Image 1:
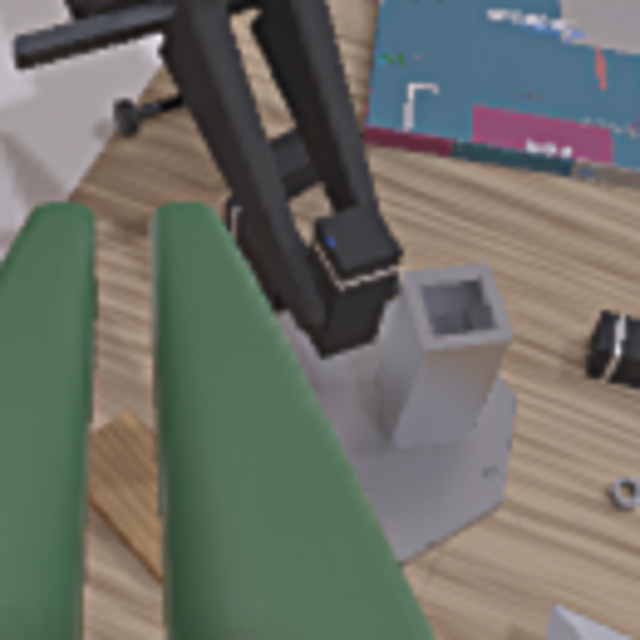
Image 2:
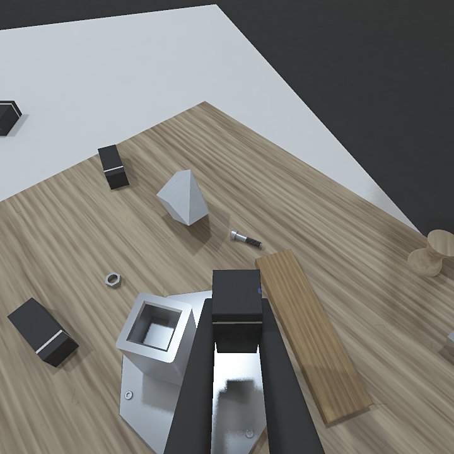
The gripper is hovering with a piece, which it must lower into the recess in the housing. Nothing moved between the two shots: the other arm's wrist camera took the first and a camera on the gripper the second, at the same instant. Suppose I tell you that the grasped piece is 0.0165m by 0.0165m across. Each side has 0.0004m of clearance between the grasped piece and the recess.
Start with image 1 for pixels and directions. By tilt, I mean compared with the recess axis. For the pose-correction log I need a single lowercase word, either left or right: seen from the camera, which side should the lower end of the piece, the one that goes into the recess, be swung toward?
right
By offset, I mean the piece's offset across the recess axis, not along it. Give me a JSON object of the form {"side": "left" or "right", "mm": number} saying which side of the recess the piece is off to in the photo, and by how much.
{"side": "left", "mm": 31.2}
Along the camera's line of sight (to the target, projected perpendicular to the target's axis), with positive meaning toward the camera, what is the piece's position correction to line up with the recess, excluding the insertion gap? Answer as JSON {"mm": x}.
{"mm": -20.1}
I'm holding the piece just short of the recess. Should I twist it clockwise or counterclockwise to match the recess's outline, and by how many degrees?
Clockwise, 14.7 degrees.
